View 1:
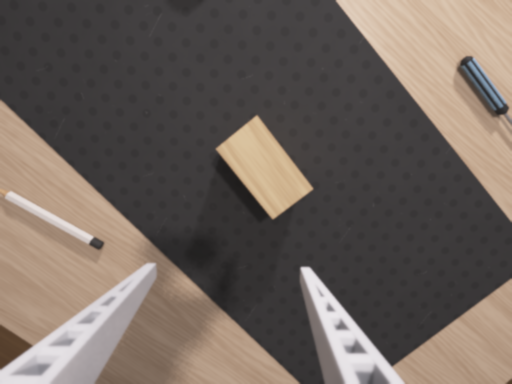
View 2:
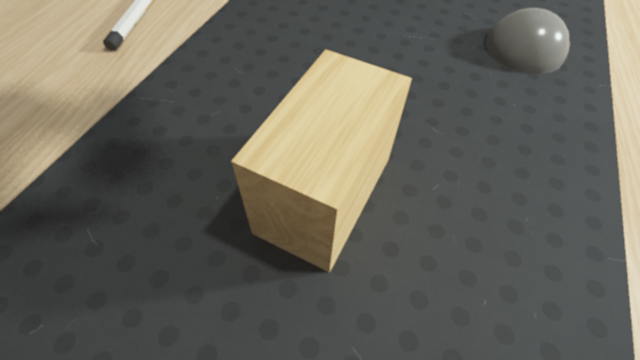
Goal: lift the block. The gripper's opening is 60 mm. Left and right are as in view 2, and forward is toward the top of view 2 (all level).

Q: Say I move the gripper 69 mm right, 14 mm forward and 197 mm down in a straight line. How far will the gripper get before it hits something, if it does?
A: All the way
